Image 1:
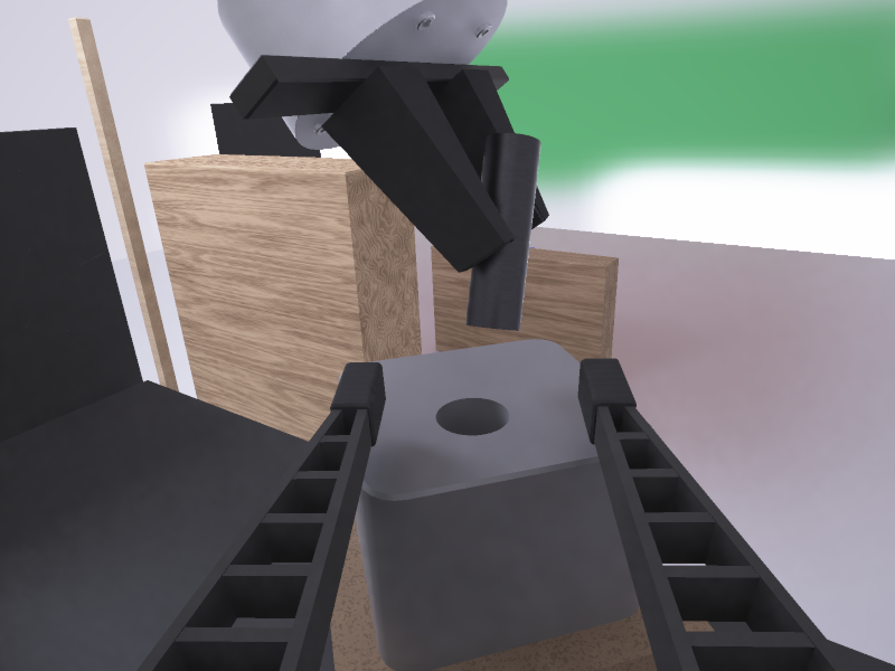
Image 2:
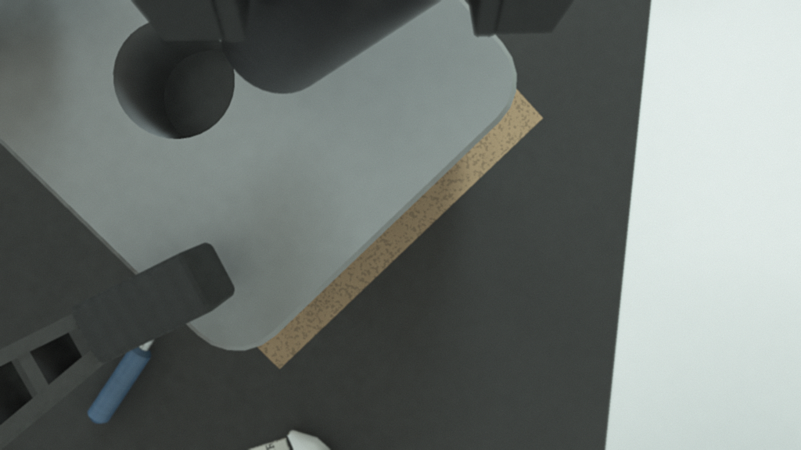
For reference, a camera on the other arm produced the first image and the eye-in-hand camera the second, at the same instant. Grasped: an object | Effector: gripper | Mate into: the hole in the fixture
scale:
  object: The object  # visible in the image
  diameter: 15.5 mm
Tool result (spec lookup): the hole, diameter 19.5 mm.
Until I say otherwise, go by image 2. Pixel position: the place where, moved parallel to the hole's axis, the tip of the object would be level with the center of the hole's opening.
(293, 61)
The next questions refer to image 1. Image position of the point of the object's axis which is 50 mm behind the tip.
(512, 148)
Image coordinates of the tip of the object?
(492, 327)
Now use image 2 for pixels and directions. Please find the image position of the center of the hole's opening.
(174, 78)
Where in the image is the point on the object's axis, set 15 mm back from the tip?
(307, 3)
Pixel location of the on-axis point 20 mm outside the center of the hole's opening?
(125, 53)
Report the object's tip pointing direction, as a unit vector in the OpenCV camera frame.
[-0.41, -0.03, 0.91]
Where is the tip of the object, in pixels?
(278, 36)
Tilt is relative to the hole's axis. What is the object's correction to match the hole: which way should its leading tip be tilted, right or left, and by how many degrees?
Right, 21 degrees
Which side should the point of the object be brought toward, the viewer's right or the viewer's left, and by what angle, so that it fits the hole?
The viewer's right, 21°
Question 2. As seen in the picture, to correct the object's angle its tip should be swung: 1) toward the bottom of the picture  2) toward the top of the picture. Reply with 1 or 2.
2
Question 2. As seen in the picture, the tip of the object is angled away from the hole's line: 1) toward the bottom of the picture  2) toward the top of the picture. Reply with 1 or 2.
1
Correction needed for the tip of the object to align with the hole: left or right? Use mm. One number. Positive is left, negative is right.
19
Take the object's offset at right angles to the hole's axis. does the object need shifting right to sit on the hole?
no
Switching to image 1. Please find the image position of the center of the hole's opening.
(472, 415)
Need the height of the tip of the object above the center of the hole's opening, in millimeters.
17 mm
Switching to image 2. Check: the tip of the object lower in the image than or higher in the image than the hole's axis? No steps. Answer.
Higher
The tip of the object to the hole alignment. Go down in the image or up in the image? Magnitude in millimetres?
Down, 3 mm
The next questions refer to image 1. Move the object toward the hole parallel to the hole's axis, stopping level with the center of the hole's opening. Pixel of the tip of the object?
(493, 382)
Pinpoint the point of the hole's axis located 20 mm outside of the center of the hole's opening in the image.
(470, 346)
